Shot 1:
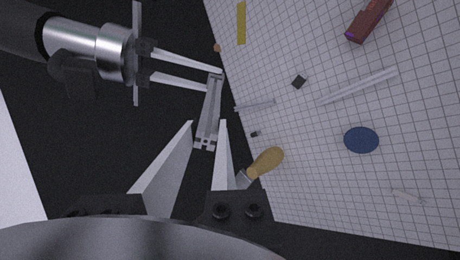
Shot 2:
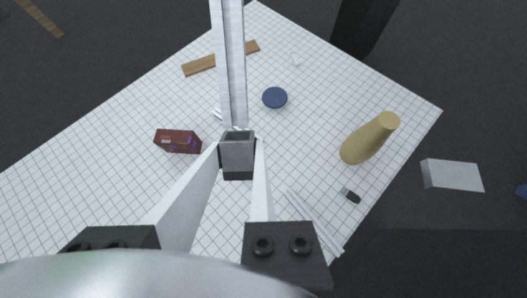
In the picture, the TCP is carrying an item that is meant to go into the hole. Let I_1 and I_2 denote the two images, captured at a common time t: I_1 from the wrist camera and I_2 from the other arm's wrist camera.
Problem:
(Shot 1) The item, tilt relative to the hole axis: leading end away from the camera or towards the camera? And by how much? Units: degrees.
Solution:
0°
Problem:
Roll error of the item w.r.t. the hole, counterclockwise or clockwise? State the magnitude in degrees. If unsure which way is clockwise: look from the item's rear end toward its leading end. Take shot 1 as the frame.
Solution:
0°
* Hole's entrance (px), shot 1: [215, 82]
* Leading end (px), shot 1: [214, 84]
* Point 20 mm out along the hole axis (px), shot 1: [214, 87]
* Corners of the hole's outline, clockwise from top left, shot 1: [210, 75], [222, 78], [219, 89], [208, 86]
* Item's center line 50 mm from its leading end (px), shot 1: [212, 98]
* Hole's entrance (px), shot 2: [237, 135]
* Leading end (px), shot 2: [236, 124]
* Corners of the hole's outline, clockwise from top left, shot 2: [227, 131], [250, 131], [249, 139], [223, 140]
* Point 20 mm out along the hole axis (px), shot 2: [235, 105]
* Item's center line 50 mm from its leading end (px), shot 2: [229, 35]
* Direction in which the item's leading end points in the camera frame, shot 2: [0.01, 0.90, 0.43]
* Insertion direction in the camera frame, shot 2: [0.02, 0.91, 0.42]
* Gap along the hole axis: 8 mm
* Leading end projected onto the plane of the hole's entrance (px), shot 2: [237, 135]
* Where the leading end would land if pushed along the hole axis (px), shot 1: [214, 82]
